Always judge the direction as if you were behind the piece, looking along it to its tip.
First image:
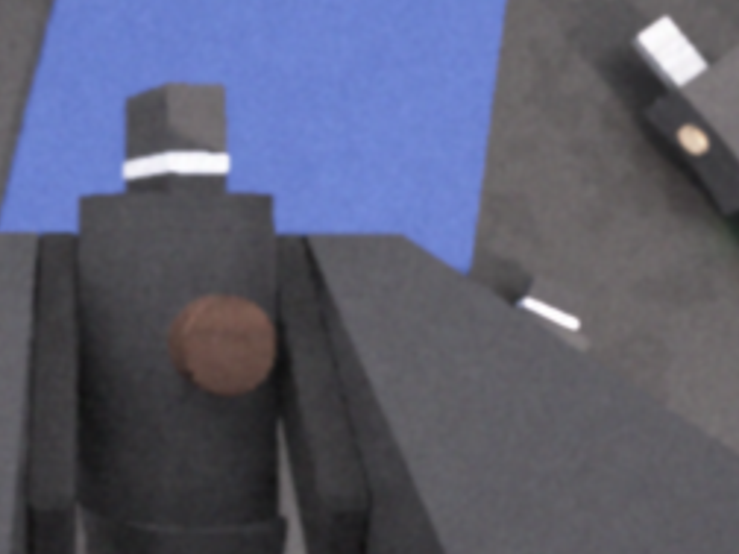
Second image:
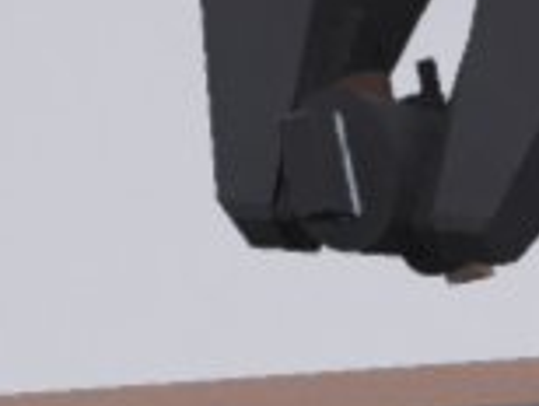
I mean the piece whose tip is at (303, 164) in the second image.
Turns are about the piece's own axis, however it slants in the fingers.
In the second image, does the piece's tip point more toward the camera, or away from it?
toward

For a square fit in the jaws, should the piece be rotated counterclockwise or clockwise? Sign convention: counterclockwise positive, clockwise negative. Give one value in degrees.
15
